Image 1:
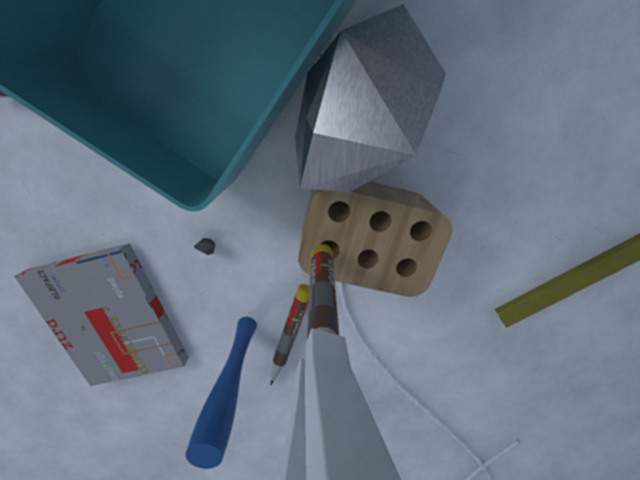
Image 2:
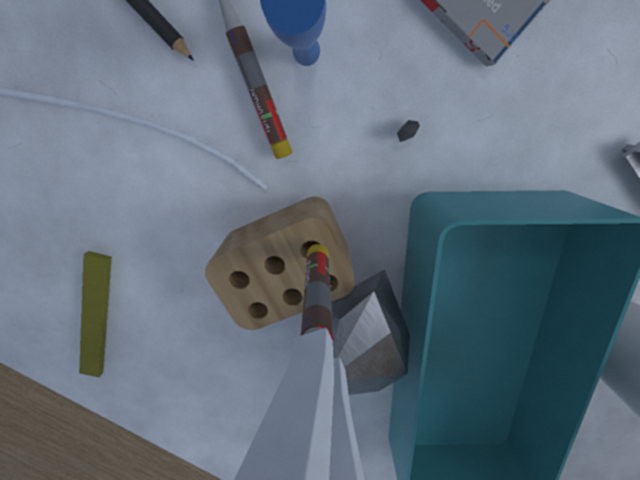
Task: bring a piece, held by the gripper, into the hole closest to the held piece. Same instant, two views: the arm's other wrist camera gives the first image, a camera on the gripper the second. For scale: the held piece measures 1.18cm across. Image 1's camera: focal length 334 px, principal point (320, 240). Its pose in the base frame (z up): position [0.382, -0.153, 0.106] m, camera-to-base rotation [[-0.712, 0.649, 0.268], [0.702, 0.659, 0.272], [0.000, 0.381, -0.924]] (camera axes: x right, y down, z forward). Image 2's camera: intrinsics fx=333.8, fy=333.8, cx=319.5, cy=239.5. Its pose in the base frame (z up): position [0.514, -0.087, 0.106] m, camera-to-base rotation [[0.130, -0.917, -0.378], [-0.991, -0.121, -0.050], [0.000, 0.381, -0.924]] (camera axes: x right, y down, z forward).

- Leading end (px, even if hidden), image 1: (322, 253)
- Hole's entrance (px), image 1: (328, 250)
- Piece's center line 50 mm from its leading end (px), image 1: (322, 302)
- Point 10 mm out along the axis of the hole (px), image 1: (329, 257)
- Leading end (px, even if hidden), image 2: (317, 253)
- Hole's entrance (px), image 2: (311, 250)
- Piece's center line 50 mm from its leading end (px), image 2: (317, 302)
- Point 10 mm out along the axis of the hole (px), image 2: (311, 258)
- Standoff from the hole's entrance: 7 mm
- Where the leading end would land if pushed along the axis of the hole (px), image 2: (317, 248)
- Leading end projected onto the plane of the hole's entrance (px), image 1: (322, 248)
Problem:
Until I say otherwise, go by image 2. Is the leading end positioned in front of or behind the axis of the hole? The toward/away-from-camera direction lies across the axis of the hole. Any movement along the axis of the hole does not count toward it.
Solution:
In front
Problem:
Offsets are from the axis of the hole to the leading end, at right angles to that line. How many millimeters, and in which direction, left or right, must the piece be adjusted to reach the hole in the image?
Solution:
4 mm, left
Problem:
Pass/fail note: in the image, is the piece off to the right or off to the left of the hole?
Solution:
Off to the right
